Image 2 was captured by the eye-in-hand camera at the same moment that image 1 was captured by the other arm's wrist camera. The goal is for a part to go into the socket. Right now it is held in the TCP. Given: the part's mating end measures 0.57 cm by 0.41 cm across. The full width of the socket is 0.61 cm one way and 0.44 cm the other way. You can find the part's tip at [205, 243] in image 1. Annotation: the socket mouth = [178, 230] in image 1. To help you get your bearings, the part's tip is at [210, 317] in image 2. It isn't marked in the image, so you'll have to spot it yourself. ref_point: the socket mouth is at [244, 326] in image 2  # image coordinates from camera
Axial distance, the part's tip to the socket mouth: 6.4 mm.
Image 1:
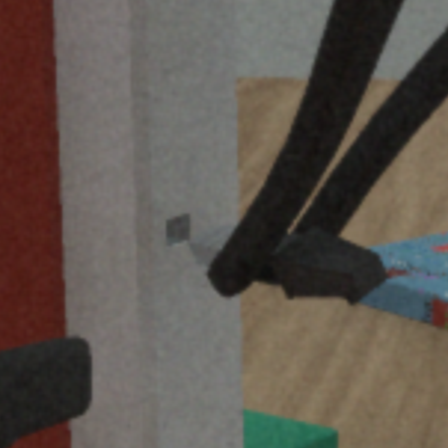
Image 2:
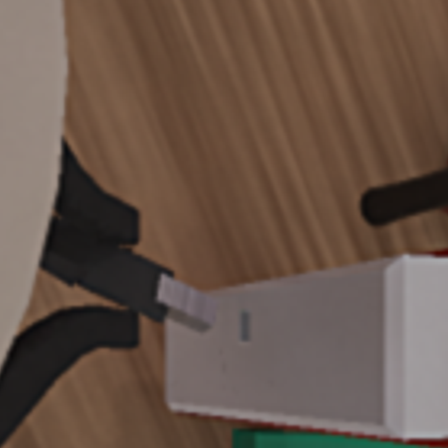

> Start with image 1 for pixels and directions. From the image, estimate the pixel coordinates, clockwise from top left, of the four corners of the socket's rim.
[166, 220], [190, 213], [190, 240], [167, 248]

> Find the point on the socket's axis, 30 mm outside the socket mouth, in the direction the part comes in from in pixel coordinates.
[338, 252]

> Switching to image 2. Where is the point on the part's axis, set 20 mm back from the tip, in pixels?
[116, 273]

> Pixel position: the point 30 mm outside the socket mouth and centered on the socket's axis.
[88, 322]

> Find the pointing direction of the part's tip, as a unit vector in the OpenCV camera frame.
[0.79, 0.36, 0.50]

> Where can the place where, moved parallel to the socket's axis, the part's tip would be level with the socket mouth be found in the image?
[241, 318]

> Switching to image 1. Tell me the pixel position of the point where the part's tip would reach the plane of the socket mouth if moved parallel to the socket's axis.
[172, 239]

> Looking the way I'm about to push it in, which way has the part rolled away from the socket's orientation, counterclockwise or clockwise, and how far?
Counterclockwise, 23°.

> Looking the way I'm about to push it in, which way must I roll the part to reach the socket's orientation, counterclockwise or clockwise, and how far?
Clockwise, 23°.

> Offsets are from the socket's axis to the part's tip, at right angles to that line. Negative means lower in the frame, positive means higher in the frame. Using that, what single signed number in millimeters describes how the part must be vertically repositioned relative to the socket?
+1 mm

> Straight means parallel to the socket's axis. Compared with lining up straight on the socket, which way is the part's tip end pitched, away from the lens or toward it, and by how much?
Away from the lens, 22°

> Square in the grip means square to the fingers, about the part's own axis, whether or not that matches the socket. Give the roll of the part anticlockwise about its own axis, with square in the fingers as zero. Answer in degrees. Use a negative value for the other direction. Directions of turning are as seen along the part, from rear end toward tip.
22

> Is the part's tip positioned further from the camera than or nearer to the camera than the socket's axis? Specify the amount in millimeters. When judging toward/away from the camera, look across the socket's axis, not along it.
1 mm nearer

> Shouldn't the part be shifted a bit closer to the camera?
No
